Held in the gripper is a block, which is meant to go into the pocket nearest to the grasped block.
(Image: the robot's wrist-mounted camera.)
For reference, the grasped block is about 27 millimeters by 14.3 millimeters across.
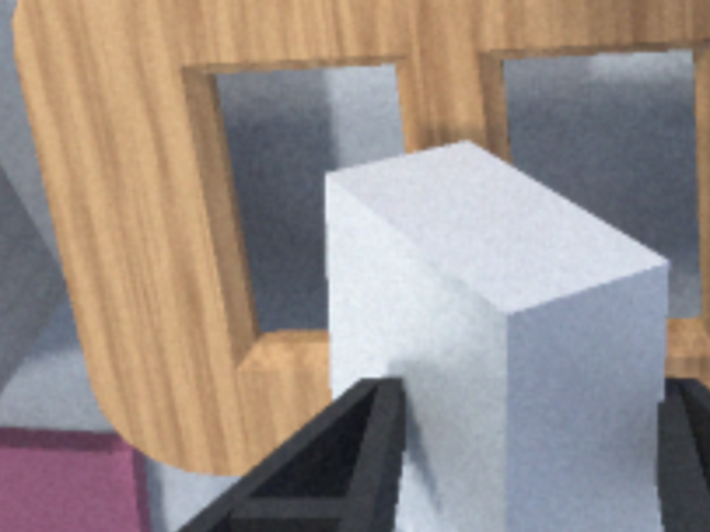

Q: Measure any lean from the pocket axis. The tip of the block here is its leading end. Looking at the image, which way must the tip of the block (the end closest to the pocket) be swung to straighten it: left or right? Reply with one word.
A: right

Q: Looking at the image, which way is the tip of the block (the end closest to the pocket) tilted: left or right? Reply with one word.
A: left

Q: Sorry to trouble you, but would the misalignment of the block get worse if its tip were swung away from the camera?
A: Yes

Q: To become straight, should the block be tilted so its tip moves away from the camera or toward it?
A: It should be tilted so its tip moves toward the camera.

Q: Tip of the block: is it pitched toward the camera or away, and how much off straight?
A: Away, 18°

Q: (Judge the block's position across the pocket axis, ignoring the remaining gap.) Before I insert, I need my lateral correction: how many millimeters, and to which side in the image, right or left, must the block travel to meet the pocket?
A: 9.5 mm, left

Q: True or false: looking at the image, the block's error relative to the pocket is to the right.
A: True

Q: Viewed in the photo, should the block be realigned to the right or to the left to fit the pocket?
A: Left

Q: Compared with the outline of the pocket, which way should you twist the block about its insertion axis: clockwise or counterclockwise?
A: Twist it counterclockwise.
